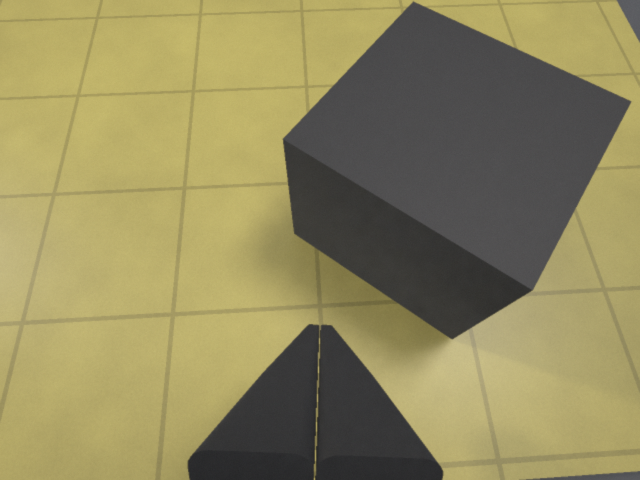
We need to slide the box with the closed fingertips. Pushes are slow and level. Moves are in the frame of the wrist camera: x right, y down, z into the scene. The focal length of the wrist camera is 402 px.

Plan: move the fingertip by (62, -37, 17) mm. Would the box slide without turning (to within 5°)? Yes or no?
No
